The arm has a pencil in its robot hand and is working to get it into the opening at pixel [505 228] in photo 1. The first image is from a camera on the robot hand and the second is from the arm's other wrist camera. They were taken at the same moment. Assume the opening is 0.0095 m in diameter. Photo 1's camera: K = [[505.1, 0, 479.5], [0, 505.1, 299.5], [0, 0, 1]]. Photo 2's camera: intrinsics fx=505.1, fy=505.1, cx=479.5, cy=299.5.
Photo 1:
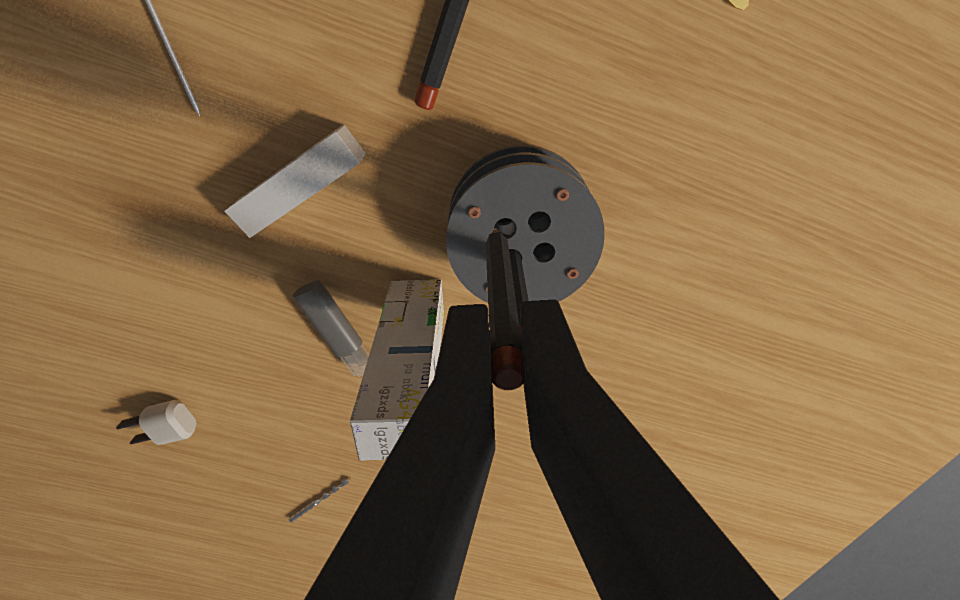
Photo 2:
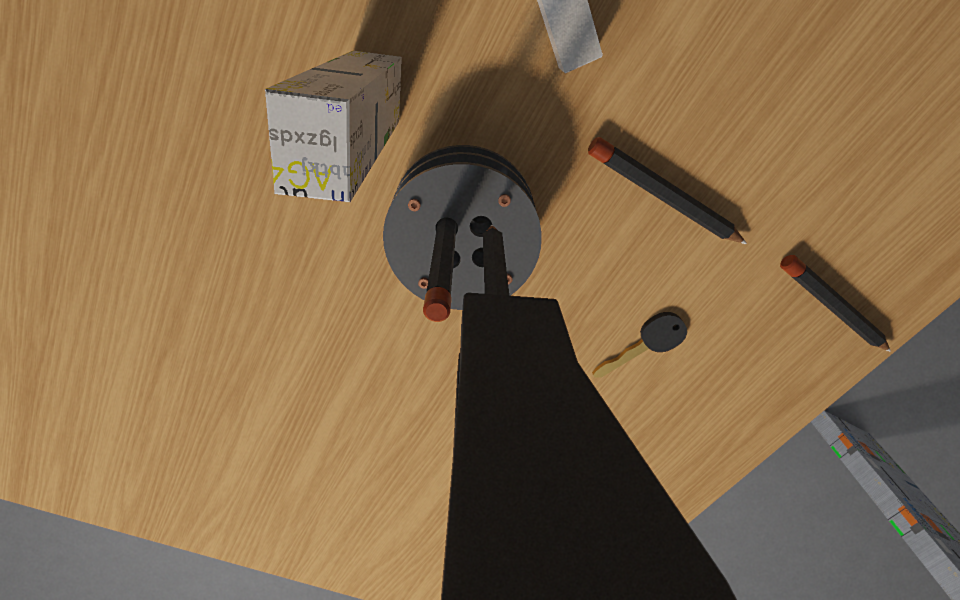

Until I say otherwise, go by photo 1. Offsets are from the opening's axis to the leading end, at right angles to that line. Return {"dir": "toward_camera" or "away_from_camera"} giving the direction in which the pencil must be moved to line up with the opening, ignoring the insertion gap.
{"dir": "away_from_camera"}
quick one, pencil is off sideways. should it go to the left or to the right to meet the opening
to the right
